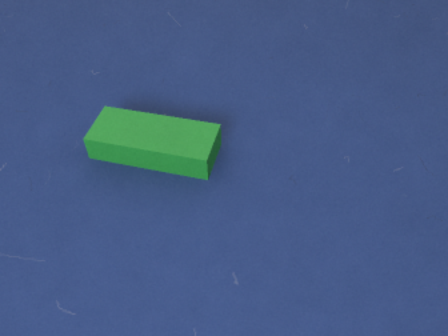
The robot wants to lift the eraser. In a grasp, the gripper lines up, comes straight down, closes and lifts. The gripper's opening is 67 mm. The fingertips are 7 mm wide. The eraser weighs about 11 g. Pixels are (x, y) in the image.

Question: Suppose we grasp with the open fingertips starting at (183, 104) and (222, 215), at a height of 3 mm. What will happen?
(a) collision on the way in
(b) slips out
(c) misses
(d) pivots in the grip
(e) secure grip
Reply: e
